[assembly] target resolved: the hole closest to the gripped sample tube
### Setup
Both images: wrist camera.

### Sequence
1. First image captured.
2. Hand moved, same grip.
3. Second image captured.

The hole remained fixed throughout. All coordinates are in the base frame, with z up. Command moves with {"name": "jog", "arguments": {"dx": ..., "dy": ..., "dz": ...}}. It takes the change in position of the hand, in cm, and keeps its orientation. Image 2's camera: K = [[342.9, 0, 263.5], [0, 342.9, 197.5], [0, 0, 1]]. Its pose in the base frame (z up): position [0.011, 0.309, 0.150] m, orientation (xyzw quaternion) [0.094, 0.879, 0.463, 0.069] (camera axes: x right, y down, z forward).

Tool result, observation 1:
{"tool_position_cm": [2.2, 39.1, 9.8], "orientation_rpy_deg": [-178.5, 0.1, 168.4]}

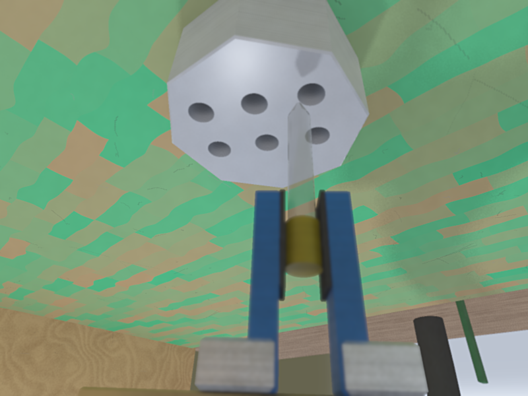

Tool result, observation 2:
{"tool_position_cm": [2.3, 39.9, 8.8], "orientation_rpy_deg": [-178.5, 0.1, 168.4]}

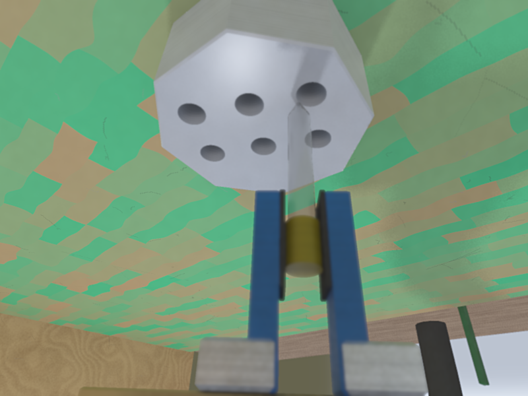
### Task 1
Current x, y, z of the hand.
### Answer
[2.3, 39.9, 8.8]
